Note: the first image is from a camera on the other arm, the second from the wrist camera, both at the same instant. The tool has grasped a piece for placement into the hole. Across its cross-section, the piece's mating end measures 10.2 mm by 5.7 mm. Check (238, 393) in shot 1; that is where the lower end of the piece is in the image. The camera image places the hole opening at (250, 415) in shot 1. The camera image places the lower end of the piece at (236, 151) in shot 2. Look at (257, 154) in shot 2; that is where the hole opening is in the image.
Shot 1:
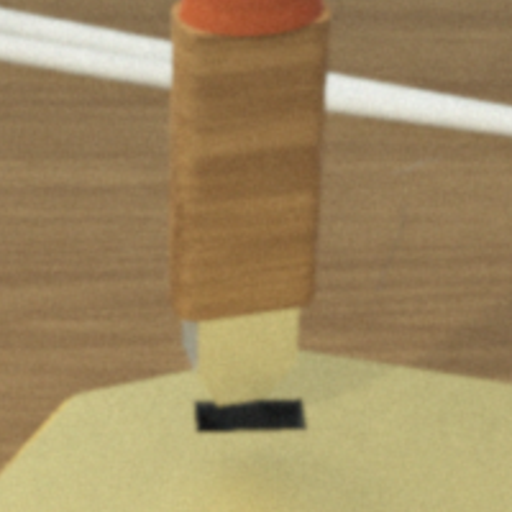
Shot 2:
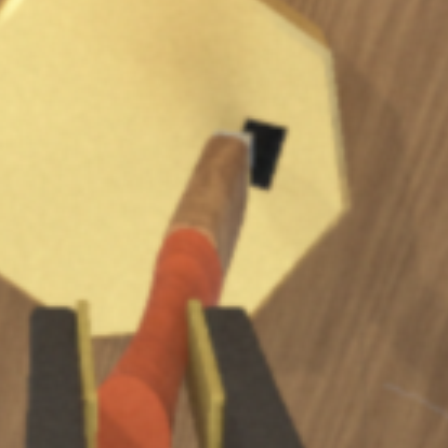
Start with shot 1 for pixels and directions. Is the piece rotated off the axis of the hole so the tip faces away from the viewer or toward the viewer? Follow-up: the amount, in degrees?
away, 11°
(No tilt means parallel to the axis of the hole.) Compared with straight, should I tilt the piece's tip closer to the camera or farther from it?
Closer to the camera.
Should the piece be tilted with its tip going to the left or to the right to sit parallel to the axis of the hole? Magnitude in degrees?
right, 1°
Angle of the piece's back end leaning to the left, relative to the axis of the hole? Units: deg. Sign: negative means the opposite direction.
-1
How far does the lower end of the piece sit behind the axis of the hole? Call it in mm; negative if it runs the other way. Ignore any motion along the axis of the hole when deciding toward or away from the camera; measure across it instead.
-4.3
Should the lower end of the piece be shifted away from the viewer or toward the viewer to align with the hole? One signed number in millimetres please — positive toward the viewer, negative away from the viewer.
-4.3
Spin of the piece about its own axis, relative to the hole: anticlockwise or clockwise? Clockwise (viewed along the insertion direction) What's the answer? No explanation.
anticlockwise
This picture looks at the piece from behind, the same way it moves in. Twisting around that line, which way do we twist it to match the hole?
Clockwise.
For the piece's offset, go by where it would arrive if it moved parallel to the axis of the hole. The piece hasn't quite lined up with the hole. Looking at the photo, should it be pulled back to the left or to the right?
It should be pulled back to the right.
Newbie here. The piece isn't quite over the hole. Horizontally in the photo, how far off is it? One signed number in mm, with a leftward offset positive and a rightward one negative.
+1.3 mm
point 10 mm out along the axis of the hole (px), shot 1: (251, 330)
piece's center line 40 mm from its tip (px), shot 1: (250, 60)
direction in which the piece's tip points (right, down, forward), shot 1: [-0.13, 0.81, 0.57]
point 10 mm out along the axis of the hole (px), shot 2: (263, 180)
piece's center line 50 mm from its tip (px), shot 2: (181, 297)
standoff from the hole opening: 4.9 mm
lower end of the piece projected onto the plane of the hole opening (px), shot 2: (234, 139)
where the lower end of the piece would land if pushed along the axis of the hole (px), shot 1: (237, 435)
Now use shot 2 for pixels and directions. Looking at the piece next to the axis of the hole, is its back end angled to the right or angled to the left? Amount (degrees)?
left, 11°
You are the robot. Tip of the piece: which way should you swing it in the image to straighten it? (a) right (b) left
b
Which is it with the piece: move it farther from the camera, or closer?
Move it farther from the camera, 3.2 mm.
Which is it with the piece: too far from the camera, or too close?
Too close to the camera, 3.2 mm.
